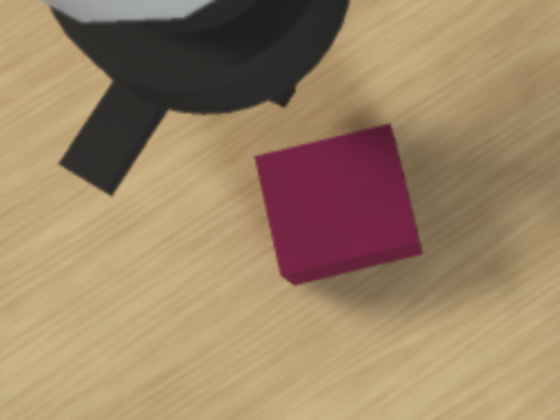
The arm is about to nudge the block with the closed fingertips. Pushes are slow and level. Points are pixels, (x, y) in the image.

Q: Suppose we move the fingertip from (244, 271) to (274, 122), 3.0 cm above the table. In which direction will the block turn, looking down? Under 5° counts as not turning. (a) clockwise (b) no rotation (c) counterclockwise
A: a

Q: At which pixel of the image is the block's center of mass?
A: (341, 206)

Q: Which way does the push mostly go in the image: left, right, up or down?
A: up
